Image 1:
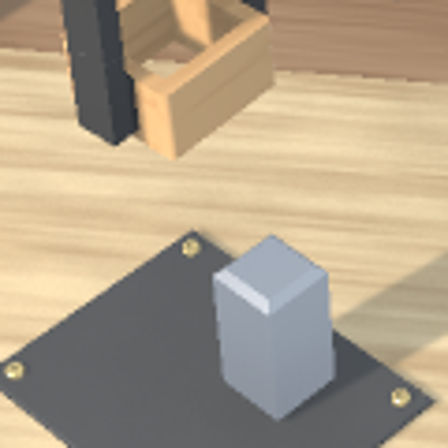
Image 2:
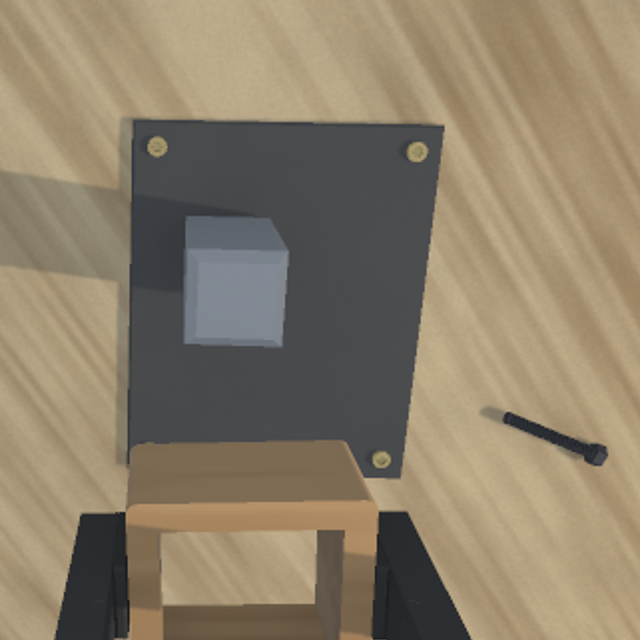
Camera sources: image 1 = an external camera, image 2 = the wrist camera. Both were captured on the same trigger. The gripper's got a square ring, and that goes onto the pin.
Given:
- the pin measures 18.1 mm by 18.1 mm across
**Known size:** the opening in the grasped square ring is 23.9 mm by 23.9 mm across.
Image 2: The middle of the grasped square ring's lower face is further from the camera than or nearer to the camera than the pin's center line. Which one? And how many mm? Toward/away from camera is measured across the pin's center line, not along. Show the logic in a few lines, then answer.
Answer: Image 2: leading end at (238, 537), pin at (236, 301)
Image 1: leading end at (174, 91), pin at (269, 267)
Let g be the gap along the axis, d the offset away from image 2's camera, and s the offset to the right in image 2
s ≈ -6.1 mm
In image 2 it looks 35.2 mm out along the axis: 0.27 g + 0.96 d + 0.07 s = 35.2
In image 1 it looks 40.1 mm out along the axis: 0.71 g + 0.43 d - 0.56 s = 40.1
Solving: g = 35.2 mm, d = 27.2 mm
=> further, 27.2 mm
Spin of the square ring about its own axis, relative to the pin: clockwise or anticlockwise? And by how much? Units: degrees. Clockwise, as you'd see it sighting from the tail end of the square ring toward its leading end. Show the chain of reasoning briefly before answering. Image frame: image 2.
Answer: Across its leading end, its midline runs from (133, 539) to (344, 535)
Matched to the pin, that would run from (133, 534) to (344, 540)
So it's rolled about 3° anticlockwise
=> anticlockwise, 3°
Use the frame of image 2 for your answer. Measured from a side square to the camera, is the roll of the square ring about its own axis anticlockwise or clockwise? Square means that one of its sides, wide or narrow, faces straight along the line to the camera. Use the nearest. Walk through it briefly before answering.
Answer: Across its leading end, its midline runs from (133, 539) to (344, 535)
Square to the camera, that would run from (135, 552) to (344, 522)
So it's rolled about 8° clockwise
=> clockwise
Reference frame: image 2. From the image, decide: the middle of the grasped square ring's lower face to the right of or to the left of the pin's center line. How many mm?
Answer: left, 6.1 mm
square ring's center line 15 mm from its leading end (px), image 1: (167, 39)
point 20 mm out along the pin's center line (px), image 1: (264, 202)
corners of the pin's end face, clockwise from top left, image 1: (224, 269), (271, 236), (315, 266), (268, 300)
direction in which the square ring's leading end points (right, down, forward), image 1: [0.04, 0.76, 0.65]
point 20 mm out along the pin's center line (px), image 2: (244, 334)
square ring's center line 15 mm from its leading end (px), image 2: (247, 595)
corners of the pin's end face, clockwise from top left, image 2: (198, 262), (278, 264), (272, 339), (195, 337)
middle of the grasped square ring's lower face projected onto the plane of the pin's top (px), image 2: (226, 441)
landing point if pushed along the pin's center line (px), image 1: (187, 208)
